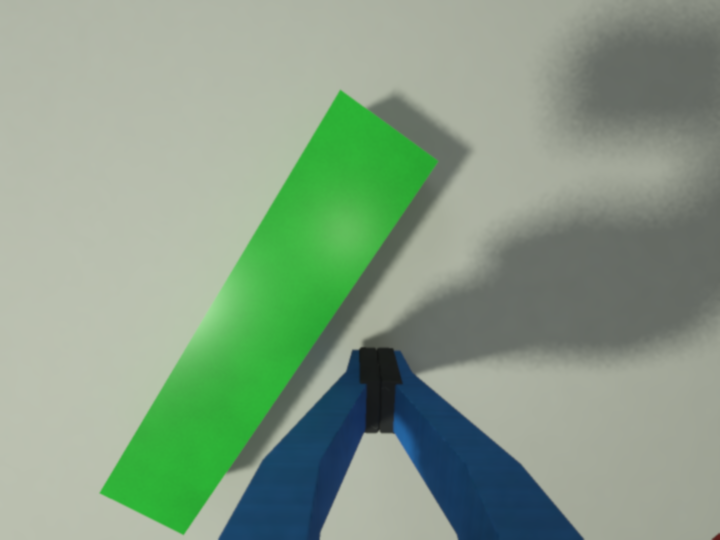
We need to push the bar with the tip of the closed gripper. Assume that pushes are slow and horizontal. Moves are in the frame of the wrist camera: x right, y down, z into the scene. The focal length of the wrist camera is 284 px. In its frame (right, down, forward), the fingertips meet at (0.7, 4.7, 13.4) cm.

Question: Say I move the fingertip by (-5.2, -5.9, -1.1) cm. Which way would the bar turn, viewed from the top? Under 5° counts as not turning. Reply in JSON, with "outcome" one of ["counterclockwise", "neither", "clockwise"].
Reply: {"outcome": "counterclockwise"}
